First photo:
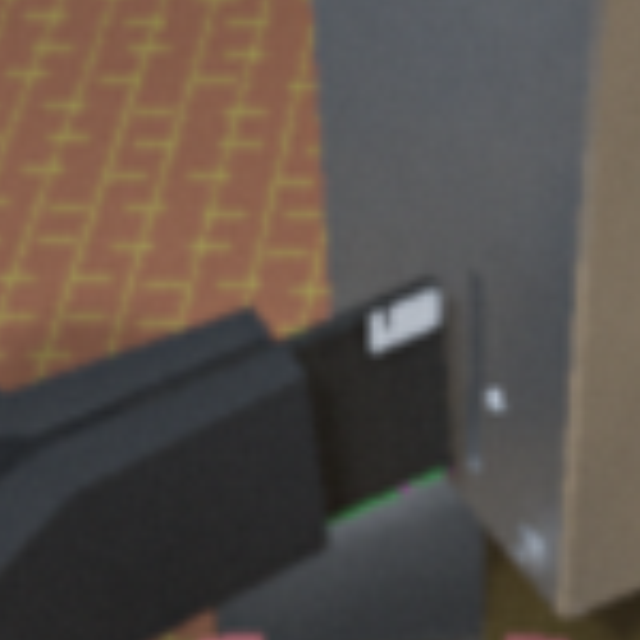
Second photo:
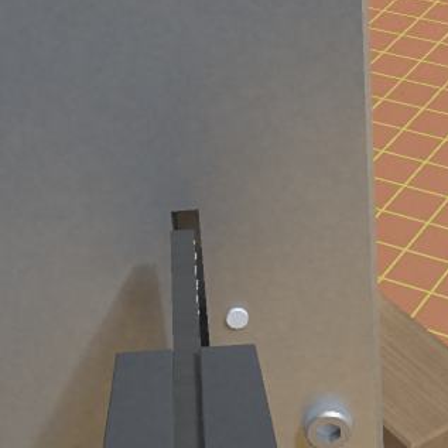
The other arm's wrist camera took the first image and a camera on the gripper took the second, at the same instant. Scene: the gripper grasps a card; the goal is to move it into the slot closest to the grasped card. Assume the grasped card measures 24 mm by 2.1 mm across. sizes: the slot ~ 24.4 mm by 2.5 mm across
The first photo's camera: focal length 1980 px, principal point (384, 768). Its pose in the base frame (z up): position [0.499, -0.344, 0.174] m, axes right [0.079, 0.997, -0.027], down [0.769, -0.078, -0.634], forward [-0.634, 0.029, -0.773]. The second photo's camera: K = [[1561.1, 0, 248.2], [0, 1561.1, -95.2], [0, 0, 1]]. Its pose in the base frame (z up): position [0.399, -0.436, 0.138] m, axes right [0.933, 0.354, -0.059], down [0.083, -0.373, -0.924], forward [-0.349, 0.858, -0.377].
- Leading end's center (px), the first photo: (443, 376)
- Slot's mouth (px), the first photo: (475, 376)
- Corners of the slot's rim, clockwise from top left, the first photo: (469, 267), (483, 281), (480, 476), (468, 462)
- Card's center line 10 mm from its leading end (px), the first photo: (353, 415)
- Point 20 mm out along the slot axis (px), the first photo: (294, 444)
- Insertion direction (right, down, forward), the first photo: [0.88, -0.38, 0.28]
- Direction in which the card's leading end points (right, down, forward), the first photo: [0.87, -0.43, 0.23]
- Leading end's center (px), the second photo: (188, 333)
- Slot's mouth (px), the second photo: (194, 320)
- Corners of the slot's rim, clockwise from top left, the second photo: (170, 211), (198, 209), (216, 422), (190, 424)
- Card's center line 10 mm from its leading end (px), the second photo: (191, 412)
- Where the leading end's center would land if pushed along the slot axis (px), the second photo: (188, 311)
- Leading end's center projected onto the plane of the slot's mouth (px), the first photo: (472, 365)

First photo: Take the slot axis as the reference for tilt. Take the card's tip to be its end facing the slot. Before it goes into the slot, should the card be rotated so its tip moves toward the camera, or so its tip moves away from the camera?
It should be rotated so its tip moves away from the camera.

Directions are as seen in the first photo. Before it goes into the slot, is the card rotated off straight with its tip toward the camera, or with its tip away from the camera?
It's rotated with its tip toward the camera.

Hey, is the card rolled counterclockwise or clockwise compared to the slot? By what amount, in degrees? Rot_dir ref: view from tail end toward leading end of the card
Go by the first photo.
Clockwise, 1.4°

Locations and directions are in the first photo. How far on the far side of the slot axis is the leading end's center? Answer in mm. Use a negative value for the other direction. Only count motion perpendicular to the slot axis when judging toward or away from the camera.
-0.4

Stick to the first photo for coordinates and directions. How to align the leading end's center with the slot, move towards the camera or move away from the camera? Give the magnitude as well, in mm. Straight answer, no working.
Away, 0.4 mm

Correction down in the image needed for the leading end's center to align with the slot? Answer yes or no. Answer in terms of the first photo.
Yes

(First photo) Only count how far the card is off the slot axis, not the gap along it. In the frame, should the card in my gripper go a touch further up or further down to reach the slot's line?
down

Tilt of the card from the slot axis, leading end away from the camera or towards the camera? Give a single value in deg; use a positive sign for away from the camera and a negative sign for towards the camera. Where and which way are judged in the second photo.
-3.9

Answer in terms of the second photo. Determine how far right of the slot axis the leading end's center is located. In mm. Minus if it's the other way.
-0.6
